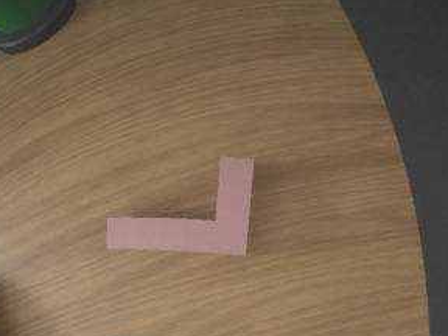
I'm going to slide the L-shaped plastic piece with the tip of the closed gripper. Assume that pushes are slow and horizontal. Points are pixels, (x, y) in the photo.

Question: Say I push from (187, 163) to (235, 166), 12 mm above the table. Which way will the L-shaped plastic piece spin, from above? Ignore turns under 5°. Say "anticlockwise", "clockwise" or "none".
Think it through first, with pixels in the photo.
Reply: In the photo, it goes mostly right.
The center of mass is at (195, 221).
The push's line passes above the center of mass.
Pushing right, above the center of mass, turns it clockwise.
Answer: clockwise
